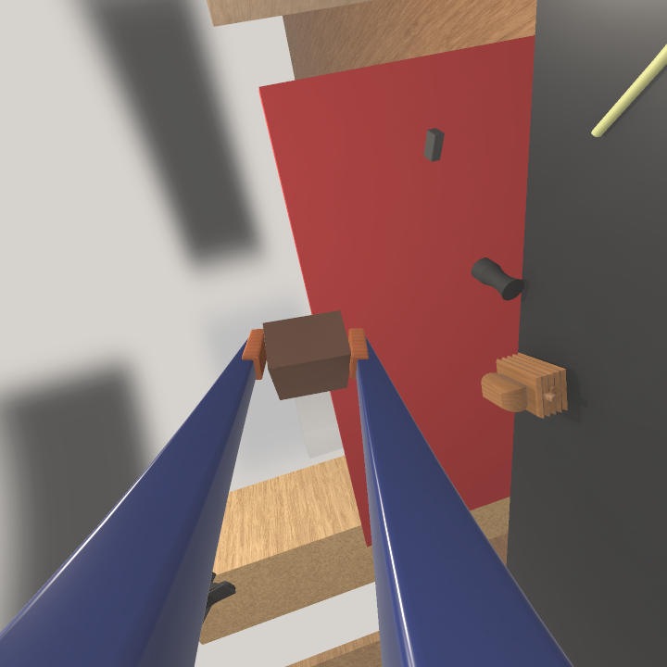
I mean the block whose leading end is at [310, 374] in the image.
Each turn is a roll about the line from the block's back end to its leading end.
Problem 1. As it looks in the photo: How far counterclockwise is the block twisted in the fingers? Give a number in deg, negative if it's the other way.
11
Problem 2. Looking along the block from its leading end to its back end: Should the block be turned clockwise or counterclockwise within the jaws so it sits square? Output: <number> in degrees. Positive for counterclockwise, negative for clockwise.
11
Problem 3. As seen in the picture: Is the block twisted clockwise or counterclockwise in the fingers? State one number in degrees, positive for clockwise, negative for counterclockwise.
-11
